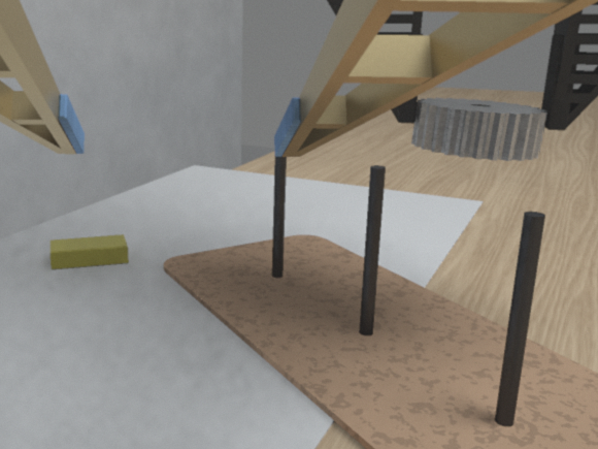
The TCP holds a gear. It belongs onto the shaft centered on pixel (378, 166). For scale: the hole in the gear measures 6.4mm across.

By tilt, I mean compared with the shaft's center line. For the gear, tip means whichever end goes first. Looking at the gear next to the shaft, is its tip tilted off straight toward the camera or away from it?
Its tip is tilted off toward the camera.
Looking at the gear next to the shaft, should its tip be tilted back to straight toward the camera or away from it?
Its tip should be tilted back away from the camera.
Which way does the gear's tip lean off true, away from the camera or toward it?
Toward
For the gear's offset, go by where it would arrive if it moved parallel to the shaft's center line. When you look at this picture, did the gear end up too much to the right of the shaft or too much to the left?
right
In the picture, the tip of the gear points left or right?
left
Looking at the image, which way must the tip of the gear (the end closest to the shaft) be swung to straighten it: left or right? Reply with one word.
right
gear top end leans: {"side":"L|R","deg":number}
{"side":"R","deg":3}
